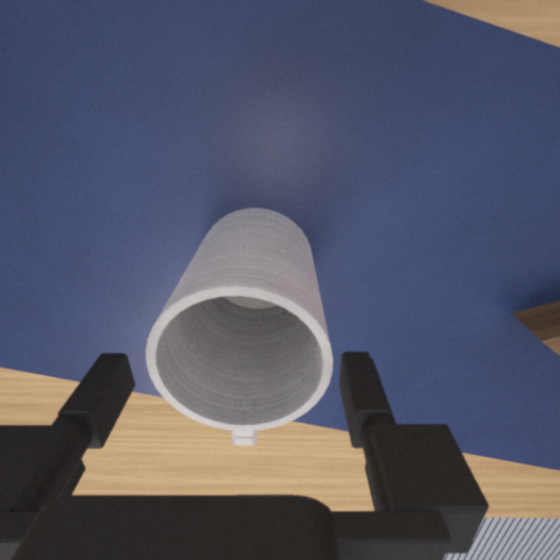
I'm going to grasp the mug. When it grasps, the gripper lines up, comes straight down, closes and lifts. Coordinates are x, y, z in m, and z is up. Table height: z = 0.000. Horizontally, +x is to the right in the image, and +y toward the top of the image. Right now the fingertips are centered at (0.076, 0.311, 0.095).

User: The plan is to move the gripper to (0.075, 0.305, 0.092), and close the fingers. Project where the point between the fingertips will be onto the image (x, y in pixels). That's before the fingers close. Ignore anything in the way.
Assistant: (235, 372)

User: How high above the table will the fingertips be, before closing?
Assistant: 0.092 m

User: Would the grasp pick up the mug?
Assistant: Yes

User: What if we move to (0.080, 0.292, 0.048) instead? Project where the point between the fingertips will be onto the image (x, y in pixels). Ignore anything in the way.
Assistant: (256, 333)

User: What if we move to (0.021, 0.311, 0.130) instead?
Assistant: (26, 454)

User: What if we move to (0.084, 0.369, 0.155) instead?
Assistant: (212, 349)

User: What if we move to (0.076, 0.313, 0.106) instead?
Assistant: (231, 385)
